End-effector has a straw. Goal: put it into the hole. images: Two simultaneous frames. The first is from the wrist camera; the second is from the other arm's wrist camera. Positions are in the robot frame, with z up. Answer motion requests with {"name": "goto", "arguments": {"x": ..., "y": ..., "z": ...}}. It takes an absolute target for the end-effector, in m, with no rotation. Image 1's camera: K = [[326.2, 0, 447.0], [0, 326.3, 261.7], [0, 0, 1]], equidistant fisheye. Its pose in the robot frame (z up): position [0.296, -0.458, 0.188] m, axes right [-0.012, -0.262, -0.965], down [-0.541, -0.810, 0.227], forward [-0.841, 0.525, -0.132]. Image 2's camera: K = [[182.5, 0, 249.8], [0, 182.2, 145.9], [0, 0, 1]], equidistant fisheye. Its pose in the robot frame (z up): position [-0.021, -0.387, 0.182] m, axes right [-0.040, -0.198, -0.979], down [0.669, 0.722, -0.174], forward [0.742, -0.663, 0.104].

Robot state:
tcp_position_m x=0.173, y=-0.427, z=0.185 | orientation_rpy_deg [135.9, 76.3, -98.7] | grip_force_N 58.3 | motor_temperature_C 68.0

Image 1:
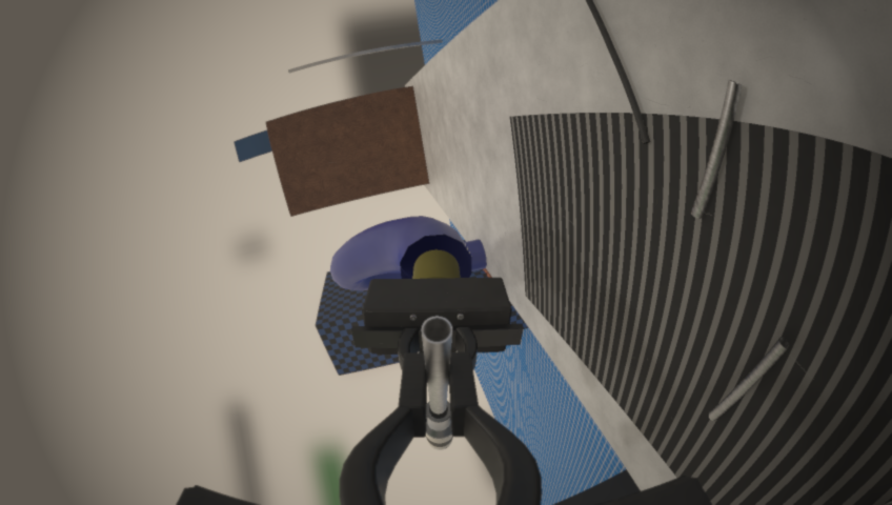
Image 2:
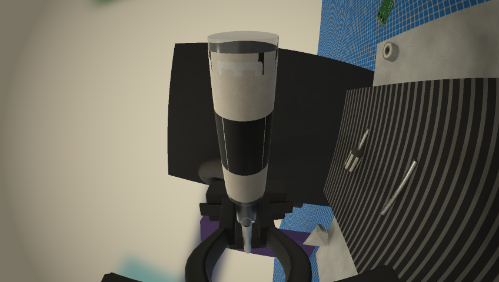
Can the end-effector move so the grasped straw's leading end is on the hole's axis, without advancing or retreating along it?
{"name": "goto", "arguments": {"x": 0.173, "y": -0.427, "z": 0.185}}

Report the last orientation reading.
[135.9, 76.3, -98.7]

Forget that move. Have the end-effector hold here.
{"name": "goto", "arguments": {"x": 0.173, "y": -0.427, "z": 0.185}}
